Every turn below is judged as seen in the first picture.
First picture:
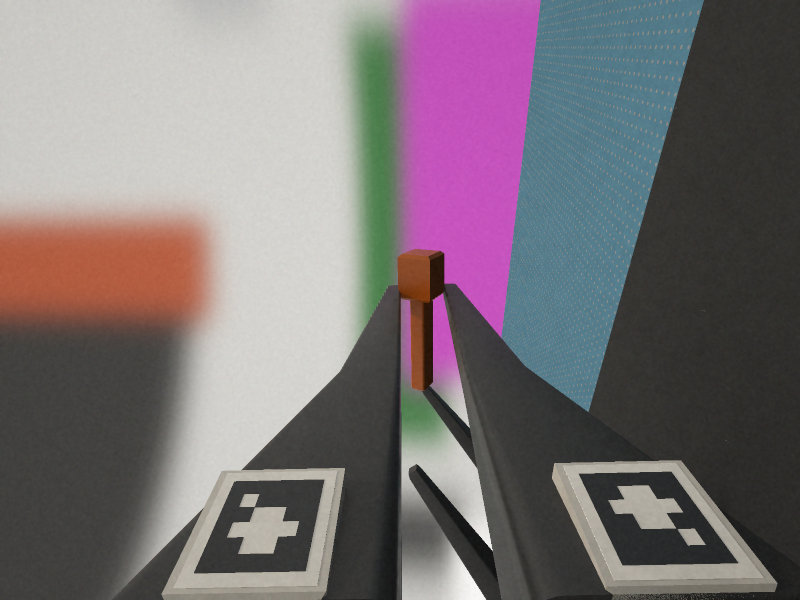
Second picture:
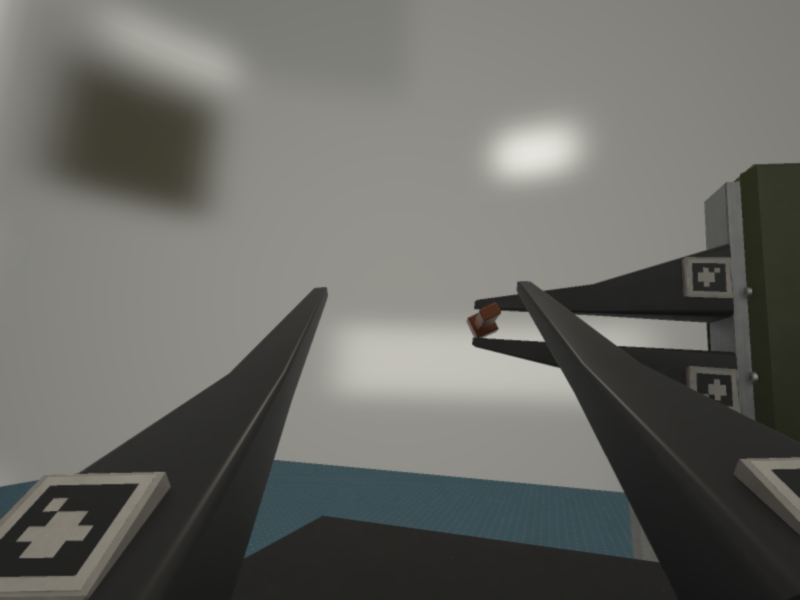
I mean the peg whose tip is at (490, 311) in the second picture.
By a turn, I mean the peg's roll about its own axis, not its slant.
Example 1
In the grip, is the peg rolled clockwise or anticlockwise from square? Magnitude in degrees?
clockwise, 29°
